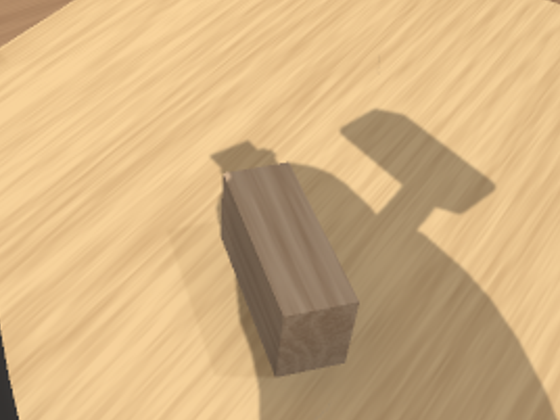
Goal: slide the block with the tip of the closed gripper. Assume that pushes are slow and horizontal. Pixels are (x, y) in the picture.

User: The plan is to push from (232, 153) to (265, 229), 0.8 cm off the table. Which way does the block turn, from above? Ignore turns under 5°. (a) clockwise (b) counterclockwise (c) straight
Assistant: c
